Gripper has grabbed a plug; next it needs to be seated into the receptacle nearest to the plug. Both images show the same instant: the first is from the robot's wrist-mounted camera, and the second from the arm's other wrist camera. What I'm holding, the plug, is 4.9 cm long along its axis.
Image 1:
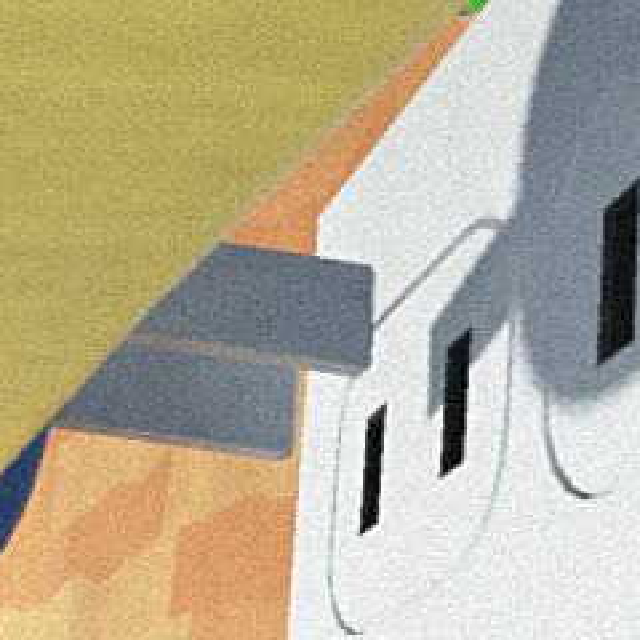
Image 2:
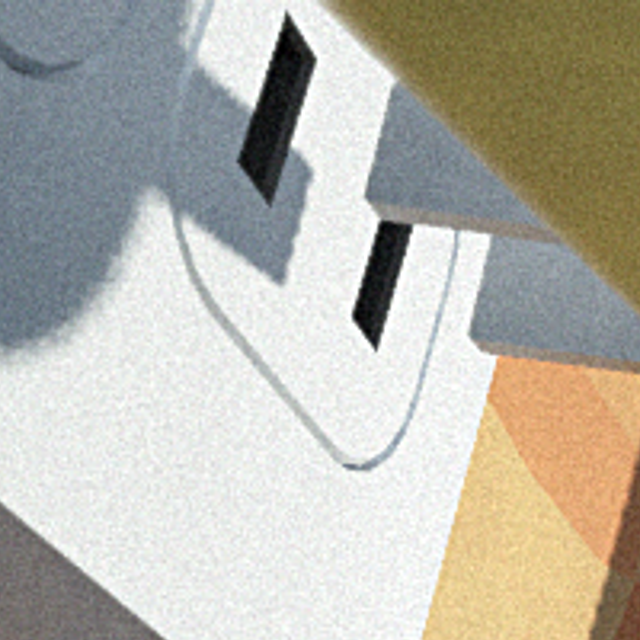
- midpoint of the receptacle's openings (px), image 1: [411, 438]
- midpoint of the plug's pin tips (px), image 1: [330, 370]
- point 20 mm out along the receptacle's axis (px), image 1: [94, 391]
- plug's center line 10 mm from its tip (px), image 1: [168, 345]
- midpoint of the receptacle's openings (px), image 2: [334, 192]
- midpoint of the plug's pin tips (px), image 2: [434, 221]
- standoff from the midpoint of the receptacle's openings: 6.3 mm
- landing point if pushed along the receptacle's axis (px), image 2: [298, 202]
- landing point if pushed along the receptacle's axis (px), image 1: [431, 385]
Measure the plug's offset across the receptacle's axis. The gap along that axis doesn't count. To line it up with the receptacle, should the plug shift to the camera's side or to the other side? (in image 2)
the other side
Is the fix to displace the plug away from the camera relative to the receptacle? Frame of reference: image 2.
Yes
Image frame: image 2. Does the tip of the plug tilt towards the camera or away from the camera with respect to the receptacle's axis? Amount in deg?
0 degrees
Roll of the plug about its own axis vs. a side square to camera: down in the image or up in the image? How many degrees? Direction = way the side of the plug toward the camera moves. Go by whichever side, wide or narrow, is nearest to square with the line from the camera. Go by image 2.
up, 27 degrees
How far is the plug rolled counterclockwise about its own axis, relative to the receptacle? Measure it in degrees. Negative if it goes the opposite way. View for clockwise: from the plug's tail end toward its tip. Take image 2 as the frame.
4
